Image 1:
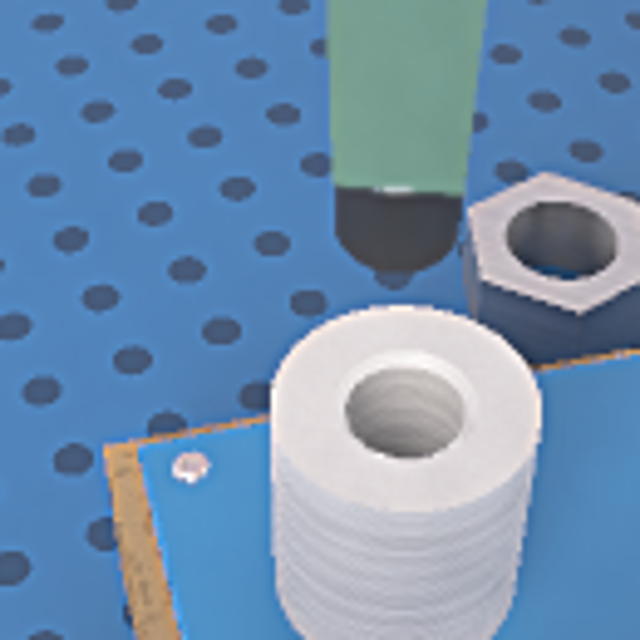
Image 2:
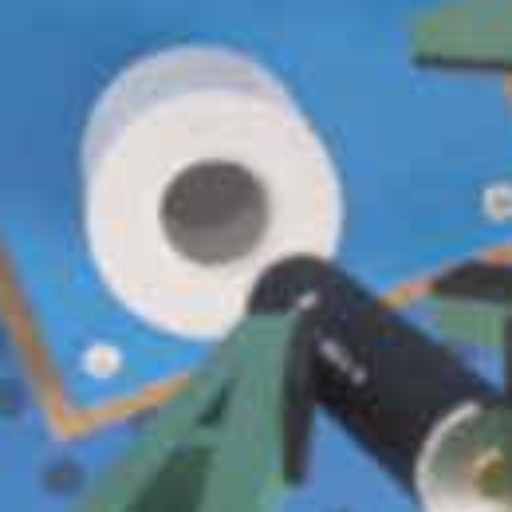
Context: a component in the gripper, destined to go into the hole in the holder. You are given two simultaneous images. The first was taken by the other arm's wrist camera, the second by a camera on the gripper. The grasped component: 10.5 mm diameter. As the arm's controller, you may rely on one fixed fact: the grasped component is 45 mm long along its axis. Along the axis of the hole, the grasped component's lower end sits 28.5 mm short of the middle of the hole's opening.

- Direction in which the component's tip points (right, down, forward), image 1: [-0.02, 0.42, 0.91]
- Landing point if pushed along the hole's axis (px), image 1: [386, 443]
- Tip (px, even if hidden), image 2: [297, 306]
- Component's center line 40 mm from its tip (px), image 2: [466, 453]
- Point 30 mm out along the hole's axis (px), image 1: [420, 171]
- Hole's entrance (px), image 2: [215, 216]
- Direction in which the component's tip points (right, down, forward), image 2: [-0.36, -0.20, 0.91]
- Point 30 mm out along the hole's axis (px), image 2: [242, 298]
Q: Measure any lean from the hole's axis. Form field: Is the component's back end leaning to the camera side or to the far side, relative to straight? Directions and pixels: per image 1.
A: The back end leans 11° to the camera side.
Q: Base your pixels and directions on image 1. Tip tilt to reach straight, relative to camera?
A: 11° toward the camera.
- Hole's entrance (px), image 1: [406, 403]
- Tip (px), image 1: [397, 224]
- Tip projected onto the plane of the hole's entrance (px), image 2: [265, 228]
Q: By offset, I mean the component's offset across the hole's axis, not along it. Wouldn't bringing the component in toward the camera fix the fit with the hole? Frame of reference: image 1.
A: No
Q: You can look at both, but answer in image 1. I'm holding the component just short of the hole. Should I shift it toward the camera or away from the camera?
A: I should shift it away from the camera.
